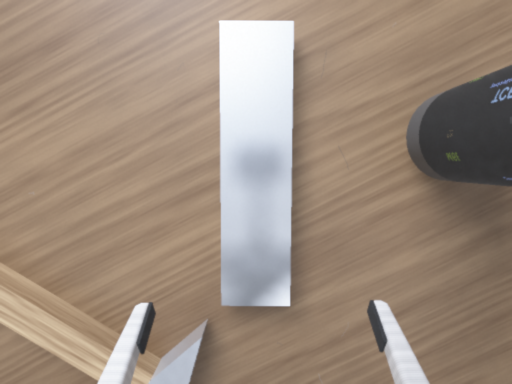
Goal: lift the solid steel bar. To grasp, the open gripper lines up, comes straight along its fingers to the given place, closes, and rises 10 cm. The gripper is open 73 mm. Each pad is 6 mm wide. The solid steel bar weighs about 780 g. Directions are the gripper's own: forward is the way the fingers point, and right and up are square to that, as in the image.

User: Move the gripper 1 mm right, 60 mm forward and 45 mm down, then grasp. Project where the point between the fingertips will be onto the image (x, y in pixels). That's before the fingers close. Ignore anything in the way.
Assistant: (261, 265)

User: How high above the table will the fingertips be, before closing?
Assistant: 7 mm

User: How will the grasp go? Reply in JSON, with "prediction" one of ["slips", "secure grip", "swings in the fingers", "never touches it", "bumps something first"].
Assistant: {"prediction": "swings in the fingers"}
